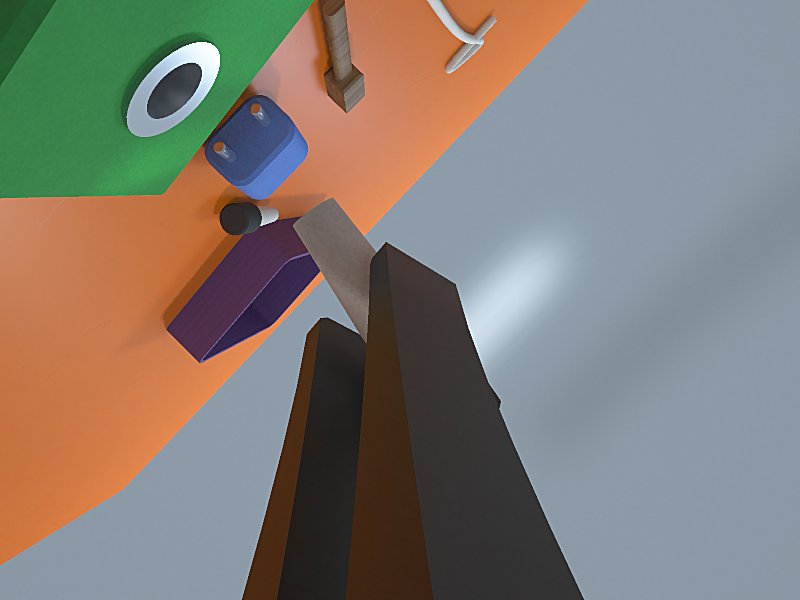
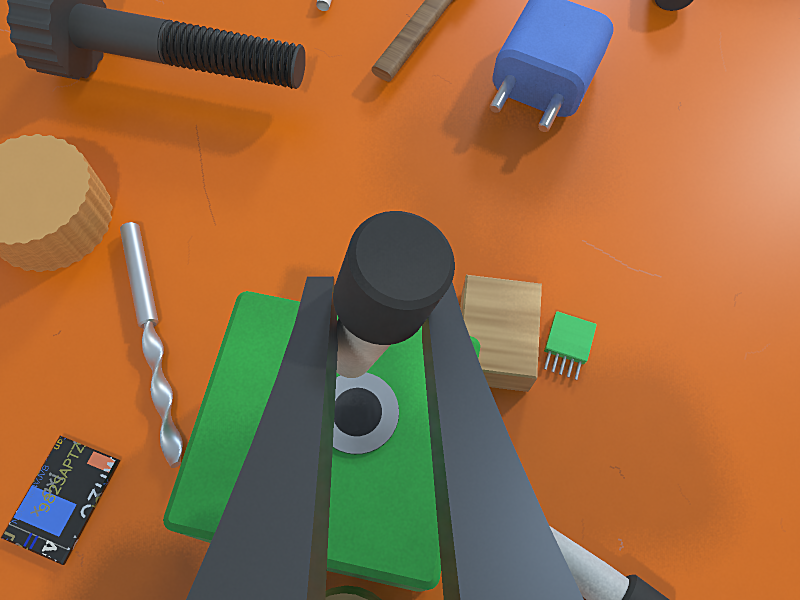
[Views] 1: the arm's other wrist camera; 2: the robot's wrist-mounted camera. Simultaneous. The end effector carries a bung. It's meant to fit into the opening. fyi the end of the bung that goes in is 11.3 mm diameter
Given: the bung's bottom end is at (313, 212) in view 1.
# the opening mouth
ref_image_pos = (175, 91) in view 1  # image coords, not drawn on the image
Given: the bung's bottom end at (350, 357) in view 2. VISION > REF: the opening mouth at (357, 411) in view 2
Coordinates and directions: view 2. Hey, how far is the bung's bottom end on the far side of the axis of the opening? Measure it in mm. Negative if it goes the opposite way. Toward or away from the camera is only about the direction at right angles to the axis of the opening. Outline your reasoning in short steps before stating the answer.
View 2: leading end at (350, 357), opening at (357, 411)
View 1: leading end at (313, 212), opening at (175, 91)
Let g be the gap along the axis, d the offset away from view 2's camera, and s the offset to the right in view 2
s ≈ 0.4 mm
In view 2 it looks 10.9 mm out along the axis: 0.25 g + 0.97 d - 0.01 s = 10.9
In view 1 it looks 28.9 mm out along the axis: 0.9 g + 0.35 d + 0.27 s = 28.9
Solving: g = 30.7 mm, d = 3.3 mm
Answer: 3.3

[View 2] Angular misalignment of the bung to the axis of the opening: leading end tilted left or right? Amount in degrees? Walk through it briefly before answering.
Leading end at (350, 357)
30 mm back along its center line: (380, 300)
If it were straight, that would be at (341, 298)
The difference has a component of 38.1 px right
At about 6.11 px/mm, that's 38.1 / 6.11 = 6.2 mm
Its rear end leans asin(6.2 / 30) = 12° that way, so its leading end points left
Answer: left, 12 degrees
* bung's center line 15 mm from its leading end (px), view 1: (363, 283)
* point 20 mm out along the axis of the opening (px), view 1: (258, 172)
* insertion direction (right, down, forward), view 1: [-0.72, -0.70, 0.04]
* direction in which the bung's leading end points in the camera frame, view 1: [-0.57, -0.82, -0.06]
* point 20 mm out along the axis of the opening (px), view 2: (353, 388)
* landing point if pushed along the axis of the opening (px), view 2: (356, 398)
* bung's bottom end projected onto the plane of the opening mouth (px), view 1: (187, 90)

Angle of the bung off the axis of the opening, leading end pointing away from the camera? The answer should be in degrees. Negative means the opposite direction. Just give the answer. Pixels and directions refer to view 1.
-6

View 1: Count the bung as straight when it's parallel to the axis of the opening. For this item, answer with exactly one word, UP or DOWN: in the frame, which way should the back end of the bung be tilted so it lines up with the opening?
UP
